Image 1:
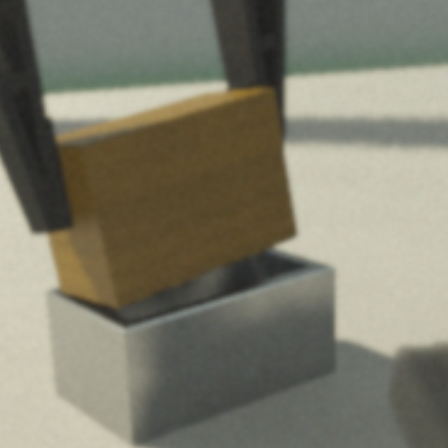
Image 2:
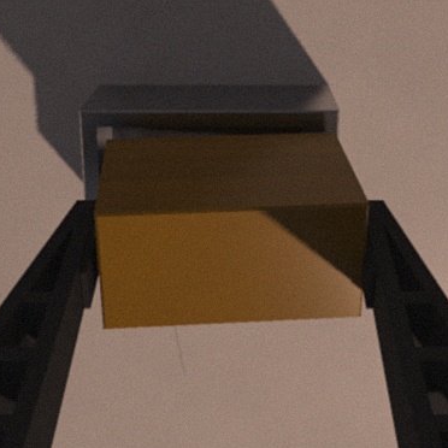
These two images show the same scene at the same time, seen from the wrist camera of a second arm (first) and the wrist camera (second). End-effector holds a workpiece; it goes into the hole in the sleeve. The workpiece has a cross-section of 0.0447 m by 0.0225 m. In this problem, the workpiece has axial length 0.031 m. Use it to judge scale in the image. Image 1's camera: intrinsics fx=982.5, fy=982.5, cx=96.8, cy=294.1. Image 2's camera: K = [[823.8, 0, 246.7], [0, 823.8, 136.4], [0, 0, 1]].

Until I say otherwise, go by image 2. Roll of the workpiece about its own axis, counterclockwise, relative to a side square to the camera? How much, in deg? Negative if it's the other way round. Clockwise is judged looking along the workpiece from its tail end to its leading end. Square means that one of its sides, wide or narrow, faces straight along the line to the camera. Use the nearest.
-7
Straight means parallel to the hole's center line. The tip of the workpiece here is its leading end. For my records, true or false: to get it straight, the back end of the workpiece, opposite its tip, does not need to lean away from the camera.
True
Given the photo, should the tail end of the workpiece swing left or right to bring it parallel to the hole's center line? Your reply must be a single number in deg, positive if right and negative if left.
-6
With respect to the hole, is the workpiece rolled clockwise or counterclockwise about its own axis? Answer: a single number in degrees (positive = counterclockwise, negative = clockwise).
0
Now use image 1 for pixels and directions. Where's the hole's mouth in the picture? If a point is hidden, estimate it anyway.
x=190, y=278
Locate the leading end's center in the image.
x=180, y=265
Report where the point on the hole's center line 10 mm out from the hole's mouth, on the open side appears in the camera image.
x=188, y=231
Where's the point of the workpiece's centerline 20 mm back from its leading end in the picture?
x=160, y=170
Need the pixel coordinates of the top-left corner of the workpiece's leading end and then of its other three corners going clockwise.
x=64, y=292, x=230, y=230, x=295, y=238, x=119, y=308
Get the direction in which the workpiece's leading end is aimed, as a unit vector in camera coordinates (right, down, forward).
[0.22, 0.94, 0.27]
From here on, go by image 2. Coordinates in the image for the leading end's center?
x=222, y=186
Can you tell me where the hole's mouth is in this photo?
x=210, y=181
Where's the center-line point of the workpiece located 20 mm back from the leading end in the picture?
x=229, y=236
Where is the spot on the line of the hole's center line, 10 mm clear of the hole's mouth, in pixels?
x=207, y=198
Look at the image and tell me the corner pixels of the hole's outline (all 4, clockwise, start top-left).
x=96, y=127, x=322, y=127, x=319, y=234, x=102, y=234
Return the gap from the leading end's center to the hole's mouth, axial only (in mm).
3
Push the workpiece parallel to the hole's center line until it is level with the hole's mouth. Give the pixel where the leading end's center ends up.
x=222, y=180
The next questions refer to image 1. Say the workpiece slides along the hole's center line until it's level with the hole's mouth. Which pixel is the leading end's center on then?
x=181, y=281
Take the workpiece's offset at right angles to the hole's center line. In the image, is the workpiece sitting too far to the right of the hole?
No
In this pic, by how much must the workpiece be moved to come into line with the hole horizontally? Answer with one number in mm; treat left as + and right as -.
-2 mm
